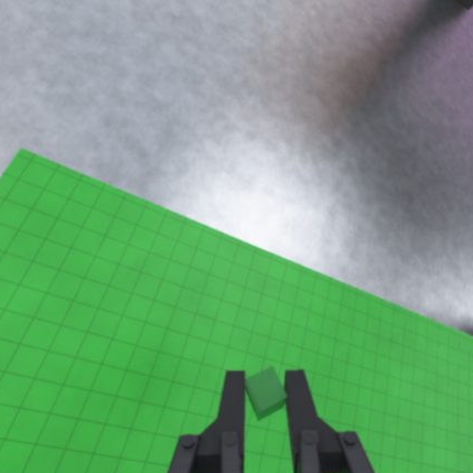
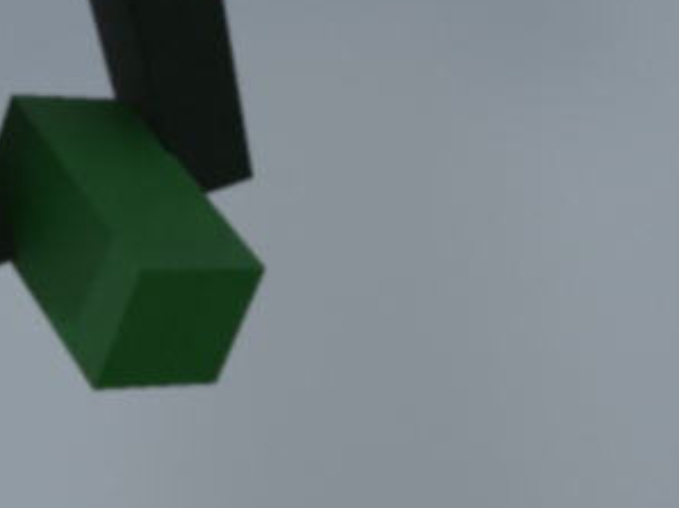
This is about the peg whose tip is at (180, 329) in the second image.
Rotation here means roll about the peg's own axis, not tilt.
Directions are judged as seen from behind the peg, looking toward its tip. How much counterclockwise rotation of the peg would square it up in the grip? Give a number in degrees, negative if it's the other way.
-24.0
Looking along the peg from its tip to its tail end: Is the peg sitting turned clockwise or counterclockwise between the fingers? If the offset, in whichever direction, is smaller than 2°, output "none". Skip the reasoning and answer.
Clockwise
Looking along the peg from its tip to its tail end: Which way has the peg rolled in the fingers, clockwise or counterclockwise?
Clockwise
